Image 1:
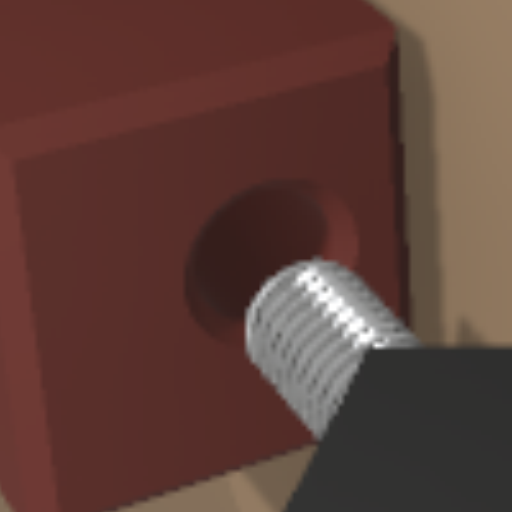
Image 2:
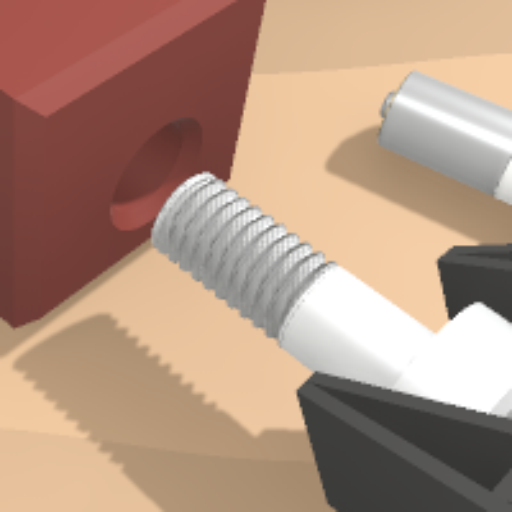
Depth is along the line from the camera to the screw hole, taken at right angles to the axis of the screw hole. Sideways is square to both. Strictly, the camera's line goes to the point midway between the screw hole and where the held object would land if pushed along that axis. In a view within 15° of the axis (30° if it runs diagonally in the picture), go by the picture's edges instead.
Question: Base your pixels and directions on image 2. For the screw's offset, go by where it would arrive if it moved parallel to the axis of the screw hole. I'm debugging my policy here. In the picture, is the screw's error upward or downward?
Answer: Downward
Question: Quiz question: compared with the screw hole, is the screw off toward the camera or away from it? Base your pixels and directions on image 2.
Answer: Toward it
